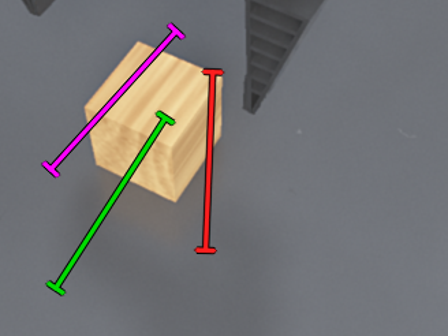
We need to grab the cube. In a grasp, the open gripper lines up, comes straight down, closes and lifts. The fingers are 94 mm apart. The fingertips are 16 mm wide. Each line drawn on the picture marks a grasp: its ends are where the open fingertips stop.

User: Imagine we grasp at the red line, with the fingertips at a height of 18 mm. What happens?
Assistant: It slips out of the fingers as they lift.
